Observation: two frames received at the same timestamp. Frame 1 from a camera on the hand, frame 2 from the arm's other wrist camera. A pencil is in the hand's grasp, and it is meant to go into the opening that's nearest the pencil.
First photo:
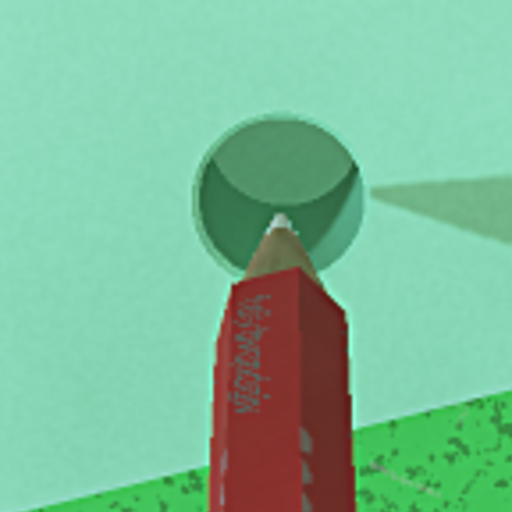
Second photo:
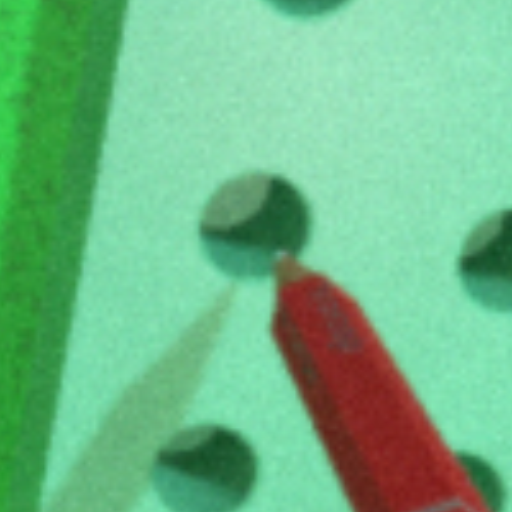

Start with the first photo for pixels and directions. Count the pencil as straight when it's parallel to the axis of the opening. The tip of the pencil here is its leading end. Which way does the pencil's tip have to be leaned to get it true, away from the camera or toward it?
Away
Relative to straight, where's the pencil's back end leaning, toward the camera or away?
It's leaning away from the camera.
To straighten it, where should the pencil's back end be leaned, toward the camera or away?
It should be leaned toward the camera.
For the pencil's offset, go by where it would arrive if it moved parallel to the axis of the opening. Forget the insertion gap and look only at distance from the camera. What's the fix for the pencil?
Move it away from the camera.
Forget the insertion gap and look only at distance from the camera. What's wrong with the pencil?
Too close to the camera.
